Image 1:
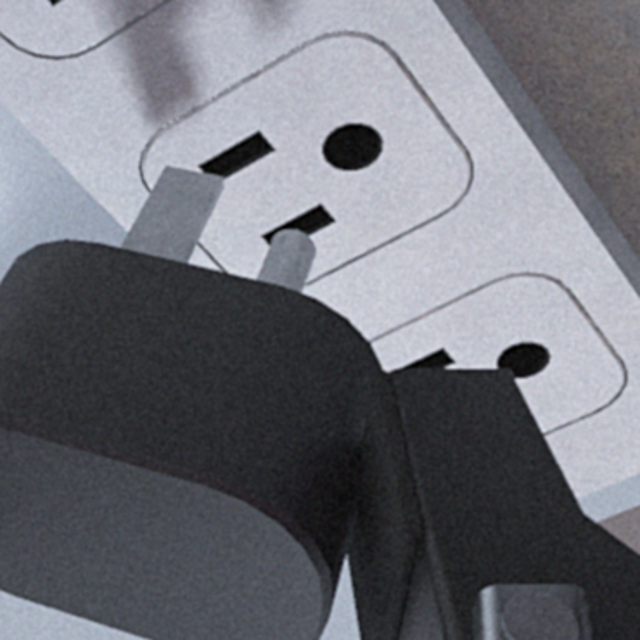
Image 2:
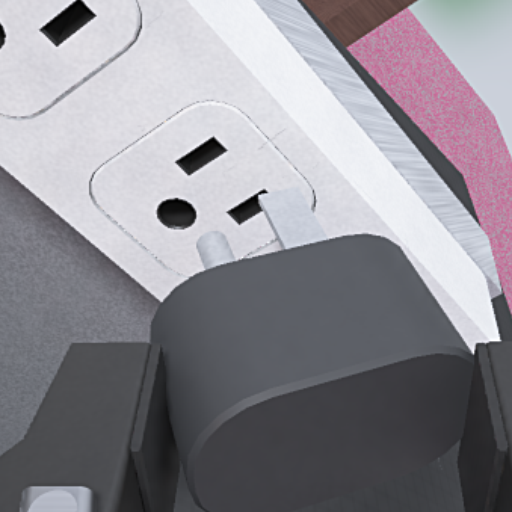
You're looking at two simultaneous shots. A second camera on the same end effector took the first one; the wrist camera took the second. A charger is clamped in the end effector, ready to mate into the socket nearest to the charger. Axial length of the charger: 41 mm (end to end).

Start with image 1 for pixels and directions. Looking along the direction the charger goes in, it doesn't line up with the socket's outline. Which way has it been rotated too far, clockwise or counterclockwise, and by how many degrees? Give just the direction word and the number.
clockwise 36.4
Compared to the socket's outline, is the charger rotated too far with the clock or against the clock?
with
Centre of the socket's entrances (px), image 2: [203, 197]
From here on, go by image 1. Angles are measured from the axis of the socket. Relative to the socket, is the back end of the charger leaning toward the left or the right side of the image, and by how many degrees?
Toward the left side, 19.5 degrees
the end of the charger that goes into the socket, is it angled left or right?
right
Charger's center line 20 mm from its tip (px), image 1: [181, 364]
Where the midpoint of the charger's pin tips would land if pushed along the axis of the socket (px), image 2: [251, 195]
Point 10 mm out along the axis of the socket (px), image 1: [317, 231]
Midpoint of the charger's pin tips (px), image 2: [247, 232]
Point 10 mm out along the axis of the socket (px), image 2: [196, 236]
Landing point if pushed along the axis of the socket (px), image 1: [234, 175]
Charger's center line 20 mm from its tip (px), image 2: [288, 319]
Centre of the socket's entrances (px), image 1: [306, 172]
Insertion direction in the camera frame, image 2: [0.00, -0.60, 0.80]
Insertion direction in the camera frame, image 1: [0.00, -0.60, 0.80]
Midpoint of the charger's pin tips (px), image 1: [240, 232]
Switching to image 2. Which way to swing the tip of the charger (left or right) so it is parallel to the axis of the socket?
Right
